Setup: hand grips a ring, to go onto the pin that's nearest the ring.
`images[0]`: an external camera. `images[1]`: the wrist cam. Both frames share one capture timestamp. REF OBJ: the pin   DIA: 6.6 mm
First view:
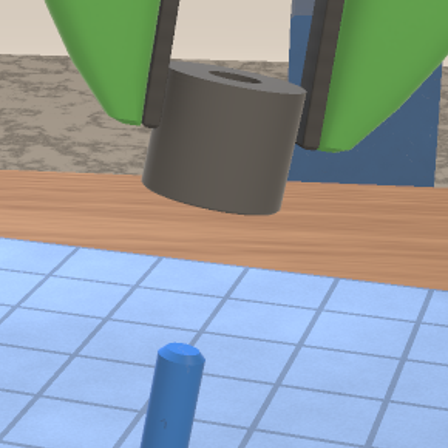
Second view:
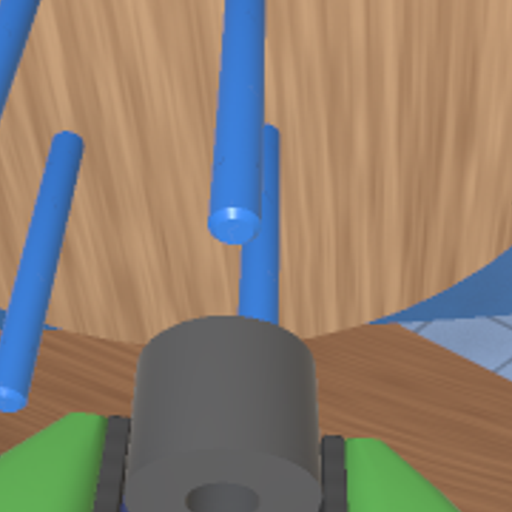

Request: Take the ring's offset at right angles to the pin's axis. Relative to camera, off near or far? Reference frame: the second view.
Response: Near

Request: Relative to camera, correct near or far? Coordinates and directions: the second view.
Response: Far

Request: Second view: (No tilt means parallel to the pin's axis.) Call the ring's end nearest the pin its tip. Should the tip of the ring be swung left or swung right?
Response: It should be swung right.

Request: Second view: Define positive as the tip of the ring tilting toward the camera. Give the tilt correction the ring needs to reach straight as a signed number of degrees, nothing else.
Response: 3
